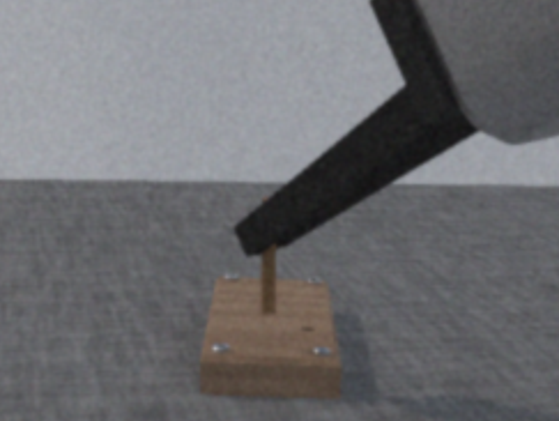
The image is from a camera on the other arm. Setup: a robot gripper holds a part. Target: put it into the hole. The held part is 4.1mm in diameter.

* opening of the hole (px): [307, 329]
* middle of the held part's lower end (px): [268, 312]
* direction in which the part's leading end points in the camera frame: [-0.06, 0.90, 0.44]
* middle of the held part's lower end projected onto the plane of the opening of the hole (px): [267, 346]
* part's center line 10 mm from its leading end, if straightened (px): [269, 277]
